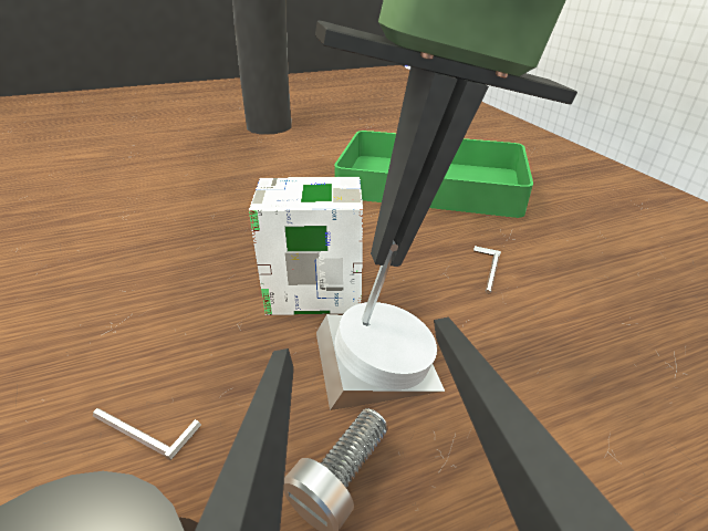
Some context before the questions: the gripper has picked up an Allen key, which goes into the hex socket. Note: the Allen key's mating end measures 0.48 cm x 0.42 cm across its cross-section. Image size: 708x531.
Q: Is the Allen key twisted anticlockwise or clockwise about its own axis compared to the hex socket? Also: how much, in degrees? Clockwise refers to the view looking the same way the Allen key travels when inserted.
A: Unclear from this view: somewhere between 14 degrees clockwise and 36 degrees anticlockwise. I'd look again from closer, or from another side.
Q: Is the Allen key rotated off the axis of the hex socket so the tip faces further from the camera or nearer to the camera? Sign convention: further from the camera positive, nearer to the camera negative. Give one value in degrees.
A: -1
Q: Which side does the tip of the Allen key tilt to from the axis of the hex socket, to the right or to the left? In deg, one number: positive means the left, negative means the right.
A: 1
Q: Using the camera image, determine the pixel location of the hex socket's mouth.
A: (366,323)
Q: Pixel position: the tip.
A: (364,320)
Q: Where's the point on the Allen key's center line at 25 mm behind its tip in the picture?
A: (377,287)
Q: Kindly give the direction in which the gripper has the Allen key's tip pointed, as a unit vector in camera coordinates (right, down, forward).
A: [-0.26, 0.82, 0.51]
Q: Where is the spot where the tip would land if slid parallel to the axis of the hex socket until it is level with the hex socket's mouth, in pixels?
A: (364,323)
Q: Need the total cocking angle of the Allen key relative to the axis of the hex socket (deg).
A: 1
